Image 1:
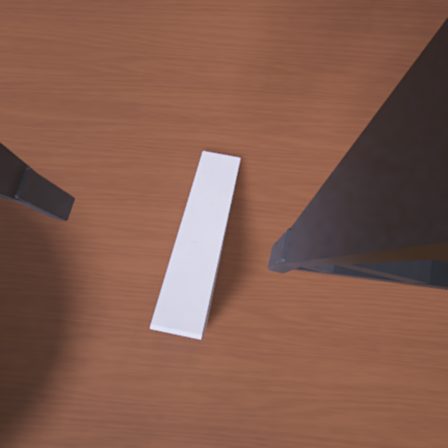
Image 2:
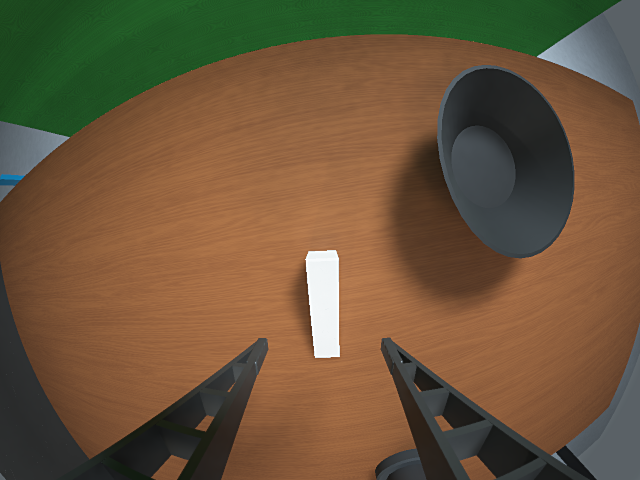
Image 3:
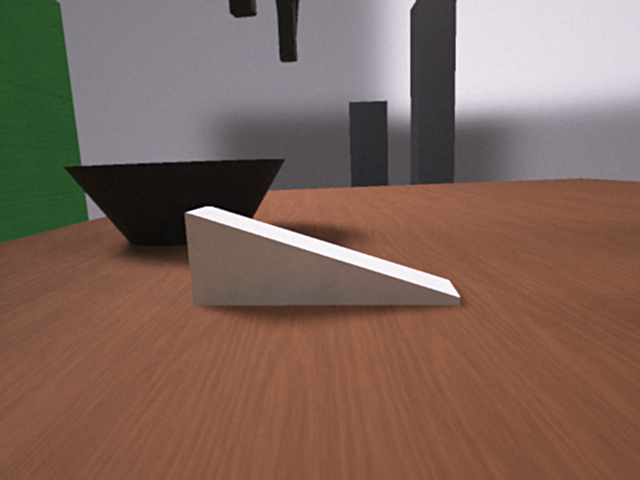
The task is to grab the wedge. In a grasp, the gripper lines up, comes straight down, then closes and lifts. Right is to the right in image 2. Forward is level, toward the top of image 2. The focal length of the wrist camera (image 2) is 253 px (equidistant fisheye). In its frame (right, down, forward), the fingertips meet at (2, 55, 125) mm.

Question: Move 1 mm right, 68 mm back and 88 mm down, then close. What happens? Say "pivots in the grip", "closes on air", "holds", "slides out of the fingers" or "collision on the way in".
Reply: closes on air

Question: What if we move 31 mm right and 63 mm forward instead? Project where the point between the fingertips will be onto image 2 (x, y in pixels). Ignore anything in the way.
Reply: (389, 225)

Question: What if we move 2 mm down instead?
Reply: (324, 344)

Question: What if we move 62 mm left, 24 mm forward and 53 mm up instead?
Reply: (149, 343)

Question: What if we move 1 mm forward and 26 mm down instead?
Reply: (324, 323)
